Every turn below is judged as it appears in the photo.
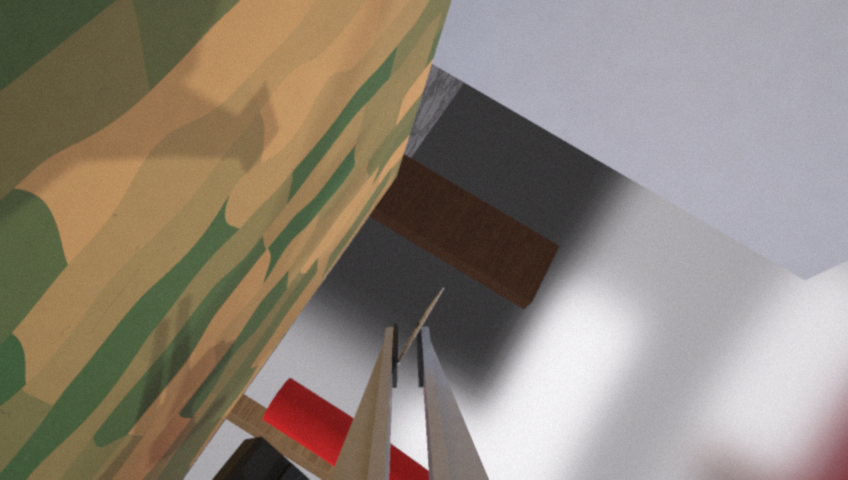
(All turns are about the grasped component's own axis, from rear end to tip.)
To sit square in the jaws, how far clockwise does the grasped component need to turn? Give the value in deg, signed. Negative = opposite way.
-32
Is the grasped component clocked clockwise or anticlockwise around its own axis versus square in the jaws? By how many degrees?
32° clockwise
